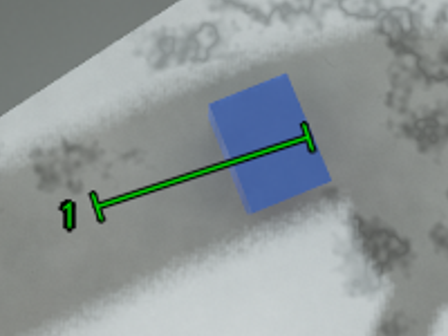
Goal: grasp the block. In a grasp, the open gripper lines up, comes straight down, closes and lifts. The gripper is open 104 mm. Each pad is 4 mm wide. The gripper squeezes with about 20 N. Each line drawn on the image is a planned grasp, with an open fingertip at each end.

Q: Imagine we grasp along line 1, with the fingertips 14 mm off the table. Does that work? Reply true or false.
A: true
